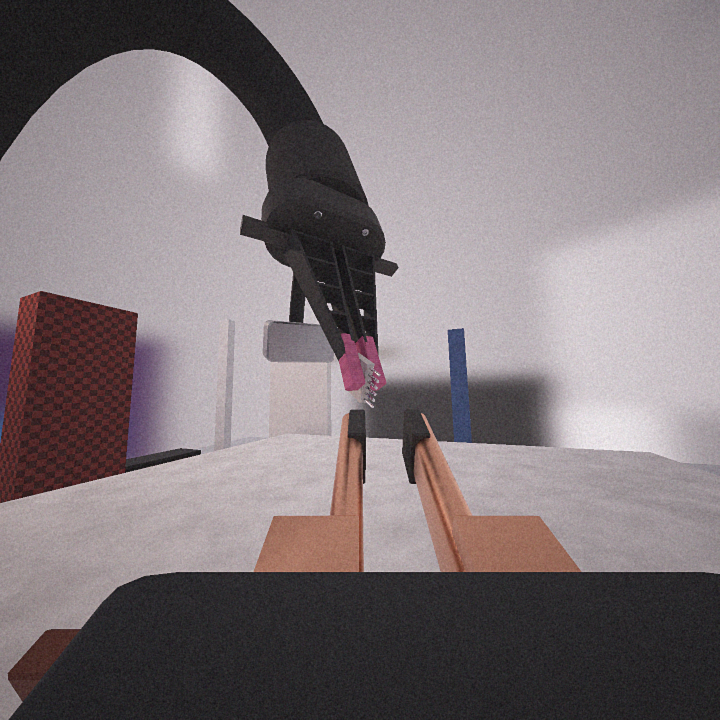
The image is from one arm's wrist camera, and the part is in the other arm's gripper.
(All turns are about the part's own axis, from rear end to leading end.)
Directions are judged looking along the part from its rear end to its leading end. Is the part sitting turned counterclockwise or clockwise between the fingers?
clockwise
